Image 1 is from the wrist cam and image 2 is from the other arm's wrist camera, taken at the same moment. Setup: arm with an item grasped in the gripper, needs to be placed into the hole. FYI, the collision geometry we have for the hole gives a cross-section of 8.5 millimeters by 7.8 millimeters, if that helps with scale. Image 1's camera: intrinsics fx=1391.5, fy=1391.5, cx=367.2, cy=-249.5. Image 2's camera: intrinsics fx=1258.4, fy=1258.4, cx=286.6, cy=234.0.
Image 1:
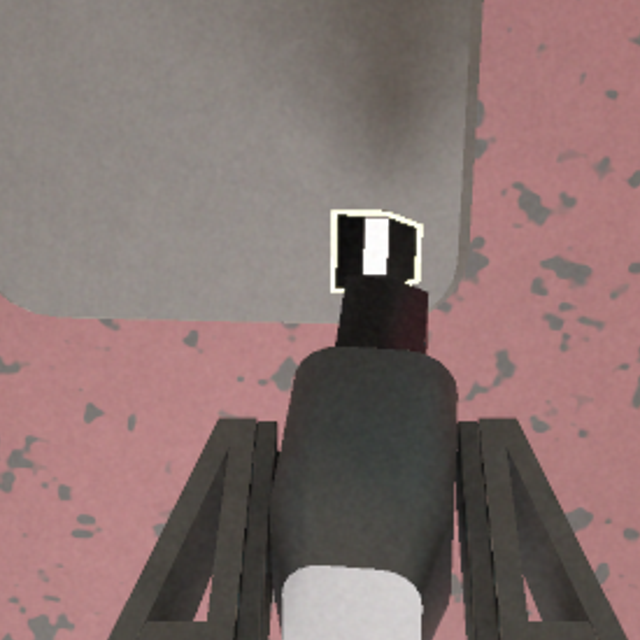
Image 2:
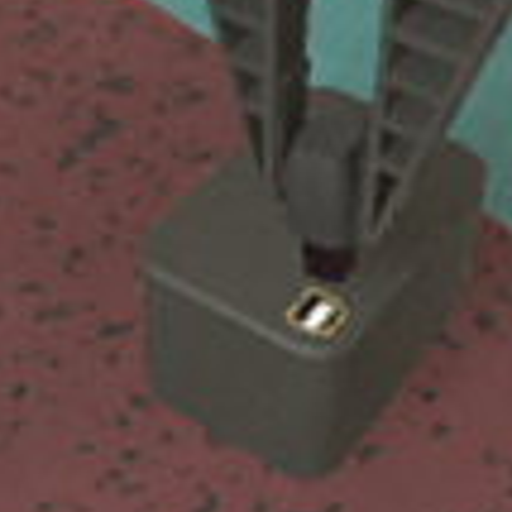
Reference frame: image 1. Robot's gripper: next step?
Tilt the item's tail end 5 degrees right, pivoting on its leading end. Shift the item 1 mm left and 2 mm to the far side. Then slide it straight in.
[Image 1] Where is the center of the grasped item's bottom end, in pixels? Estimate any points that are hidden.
(387, 313)
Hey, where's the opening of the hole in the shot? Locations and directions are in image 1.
(376, 252)
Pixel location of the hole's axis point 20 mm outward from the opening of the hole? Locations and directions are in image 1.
(377, 406)
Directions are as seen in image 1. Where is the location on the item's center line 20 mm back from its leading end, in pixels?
(366, 496)
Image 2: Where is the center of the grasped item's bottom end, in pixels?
(332, 267)
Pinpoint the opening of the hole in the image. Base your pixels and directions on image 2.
(318, 313)
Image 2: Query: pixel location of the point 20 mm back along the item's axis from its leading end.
(330, 184)
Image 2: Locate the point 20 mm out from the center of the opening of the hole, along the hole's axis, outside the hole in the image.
(324, 239)
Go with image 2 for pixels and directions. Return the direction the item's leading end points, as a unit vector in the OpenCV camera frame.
[0.04, 0.72, 0.69]
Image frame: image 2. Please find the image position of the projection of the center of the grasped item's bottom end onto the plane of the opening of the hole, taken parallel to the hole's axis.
(328, 308)
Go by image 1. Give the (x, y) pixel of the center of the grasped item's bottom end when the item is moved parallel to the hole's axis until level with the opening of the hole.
(386, 234)
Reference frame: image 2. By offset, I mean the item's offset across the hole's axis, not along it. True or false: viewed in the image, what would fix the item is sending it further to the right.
False
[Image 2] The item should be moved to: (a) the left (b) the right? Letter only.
a
